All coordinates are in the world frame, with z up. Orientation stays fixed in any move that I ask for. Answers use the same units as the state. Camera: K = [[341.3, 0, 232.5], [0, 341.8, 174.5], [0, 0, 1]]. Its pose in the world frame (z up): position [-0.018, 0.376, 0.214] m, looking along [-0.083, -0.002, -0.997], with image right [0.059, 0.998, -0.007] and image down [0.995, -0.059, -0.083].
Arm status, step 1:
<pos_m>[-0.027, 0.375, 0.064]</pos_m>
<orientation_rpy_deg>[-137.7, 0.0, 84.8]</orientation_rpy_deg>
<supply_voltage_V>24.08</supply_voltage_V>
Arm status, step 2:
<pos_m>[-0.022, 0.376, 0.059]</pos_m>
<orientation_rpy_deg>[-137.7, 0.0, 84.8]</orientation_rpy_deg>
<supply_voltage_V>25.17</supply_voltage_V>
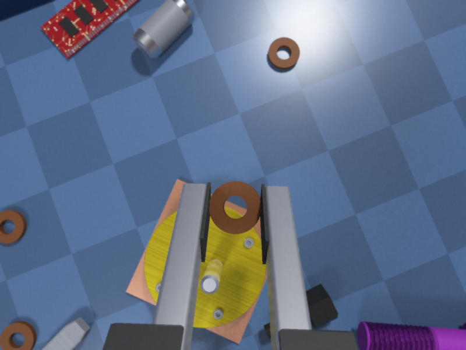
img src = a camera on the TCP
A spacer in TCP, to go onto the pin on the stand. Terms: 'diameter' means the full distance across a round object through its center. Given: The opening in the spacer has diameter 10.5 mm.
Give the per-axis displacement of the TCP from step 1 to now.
[0.005, 0.001, -0.005]
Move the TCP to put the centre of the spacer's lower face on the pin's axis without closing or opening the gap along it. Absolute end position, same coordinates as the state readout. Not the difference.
[0.015, 0.361, 0.059]
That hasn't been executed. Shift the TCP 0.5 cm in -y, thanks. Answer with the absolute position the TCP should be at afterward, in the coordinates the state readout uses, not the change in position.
[-0.022, 0.371, 0.059]
